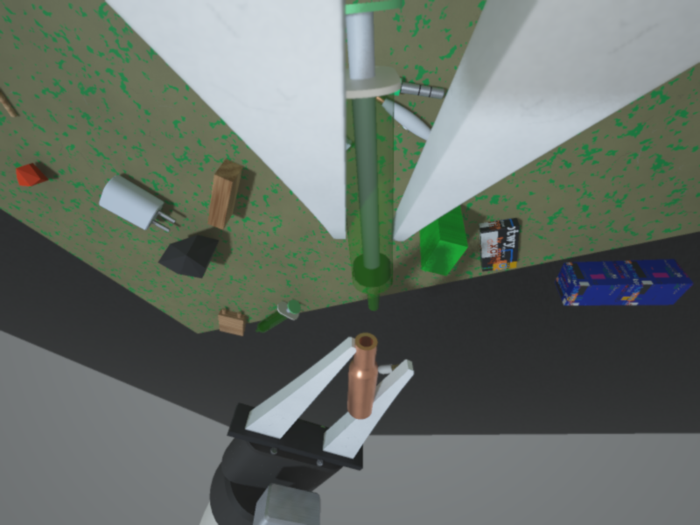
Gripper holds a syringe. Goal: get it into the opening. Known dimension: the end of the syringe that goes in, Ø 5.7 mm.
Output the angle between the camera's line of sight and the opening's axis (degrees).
41

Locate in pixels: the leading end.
(373, 307)

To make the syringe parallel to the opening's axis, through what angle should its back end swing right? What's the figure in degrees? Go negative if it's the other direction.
6

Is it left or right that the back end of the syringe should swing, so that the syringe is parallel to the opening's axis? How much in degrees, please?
6° right

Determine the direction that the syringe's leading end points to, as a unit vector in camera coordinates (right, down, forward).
[0.08, 0.76, 0.64]

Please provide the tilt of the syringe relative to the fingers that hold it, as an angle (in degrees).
40

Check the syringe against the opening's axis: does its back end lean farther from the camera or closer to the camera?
Closer

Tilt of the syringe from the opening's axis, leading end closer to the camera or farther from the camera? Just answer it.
Farther

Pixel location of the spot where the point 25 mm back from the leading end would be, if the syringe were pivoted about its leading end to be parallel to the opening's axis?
(378, 261)

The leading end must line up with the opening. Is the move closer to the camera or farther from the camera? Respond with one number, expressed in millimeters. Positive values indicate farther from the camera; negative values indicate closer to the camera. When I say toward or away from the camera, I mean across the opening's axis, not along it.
3

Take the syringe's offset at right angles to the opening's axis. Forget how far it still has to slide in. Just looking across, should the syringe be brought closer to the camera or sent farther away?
farther away

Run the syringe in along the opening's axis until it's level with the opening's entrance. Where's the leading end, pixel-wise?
(369, 346)

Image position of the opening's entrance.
(366, 341)

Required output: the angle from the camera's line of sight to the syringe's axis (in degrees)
42

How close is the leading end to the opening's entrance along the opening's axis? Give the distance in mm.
27 mm

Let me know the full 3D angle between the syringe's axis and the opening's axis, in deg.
8
